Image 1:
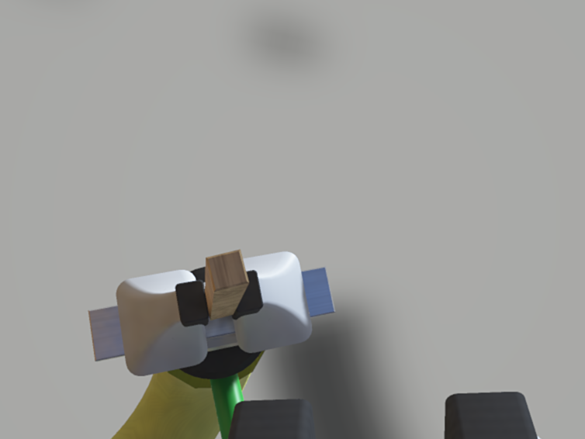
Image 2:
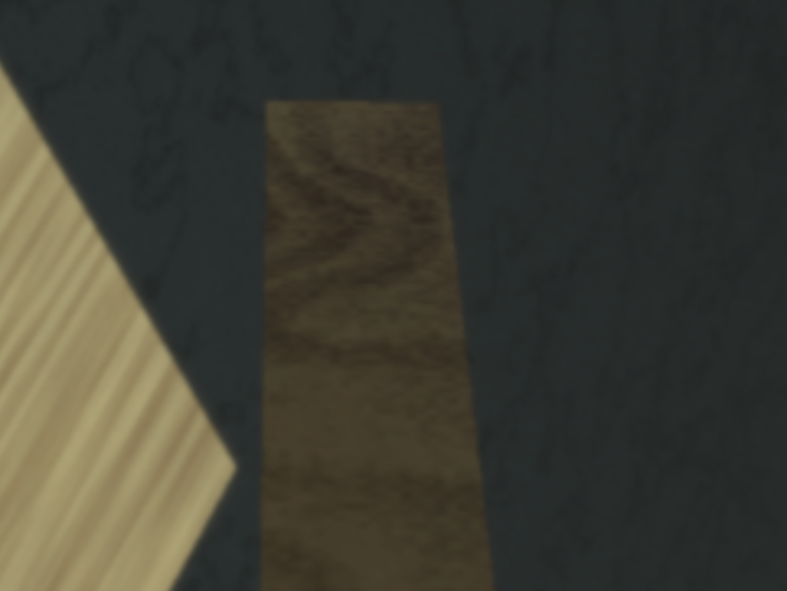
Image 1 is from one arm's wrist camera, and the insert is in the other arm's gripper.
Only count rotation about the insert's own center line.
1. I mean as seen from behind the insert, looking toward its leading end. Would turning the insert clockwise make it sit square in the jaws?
No
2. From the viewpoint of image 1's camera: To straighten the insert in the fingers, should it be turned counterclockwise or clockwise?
Clockwise
